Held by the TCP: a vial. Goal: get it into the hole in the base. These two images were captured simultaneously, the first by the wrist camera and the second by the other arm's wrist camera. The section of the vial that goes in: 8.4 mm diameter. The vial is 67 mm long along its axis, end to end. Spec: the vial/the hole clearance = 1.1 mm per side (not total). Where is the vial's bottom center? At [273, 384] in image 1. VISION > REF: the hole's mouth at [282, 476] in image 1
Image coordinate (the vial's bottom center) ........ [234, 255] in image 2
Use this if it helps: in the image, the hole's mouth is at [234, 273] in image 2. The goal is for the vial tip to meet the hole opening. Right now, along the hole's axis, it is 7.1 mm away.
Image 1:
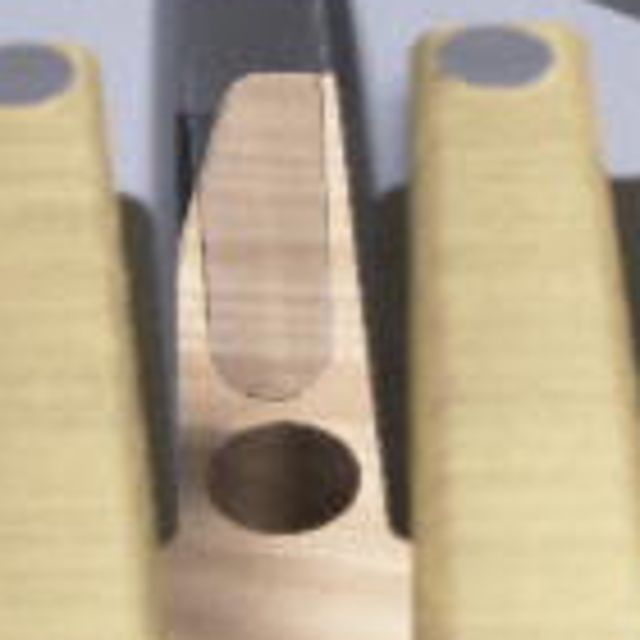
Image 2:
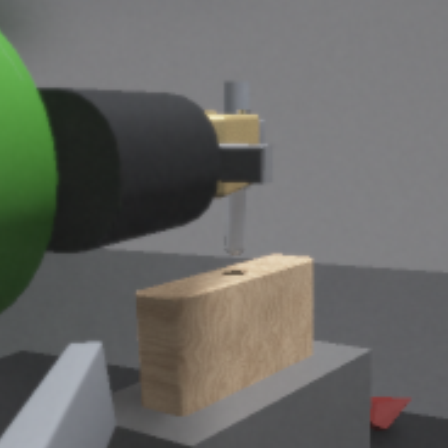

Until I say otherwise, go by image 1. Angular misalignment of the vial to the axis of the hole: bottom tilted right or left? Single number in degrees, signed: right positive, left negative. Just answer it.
-2.2

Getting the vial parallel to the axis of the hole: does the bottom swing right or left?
Right

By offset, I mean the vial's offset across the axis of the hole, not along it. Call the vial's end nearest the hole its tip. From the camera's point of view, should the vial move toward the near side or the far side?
Toward the near side.

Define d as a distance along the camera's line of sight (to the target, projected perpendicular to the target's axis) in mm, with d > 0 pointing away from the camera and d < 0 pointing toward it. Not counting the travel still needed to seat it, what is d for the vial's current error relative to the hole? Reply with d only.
0.8
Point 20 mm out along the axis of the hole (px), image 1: [255, 233]
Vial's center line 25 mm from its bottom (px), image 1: [253, 65]
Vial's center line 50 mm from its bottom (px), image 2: [236, 128]
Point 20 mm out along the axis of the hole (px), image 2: [233, 223]
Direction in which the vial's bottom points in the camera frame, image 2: [-0.01, 0.97, 0.25]
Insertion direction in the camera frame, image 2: [0.03, 0.97, 0.24]
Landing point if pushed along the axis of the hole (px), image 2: [235, 272]
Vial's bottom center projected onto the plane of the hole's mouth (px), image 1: [282, 468]

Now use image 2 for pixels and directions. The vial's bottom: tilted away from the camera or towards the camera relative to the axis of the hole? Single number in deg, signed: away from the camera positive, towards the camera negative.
+0.9
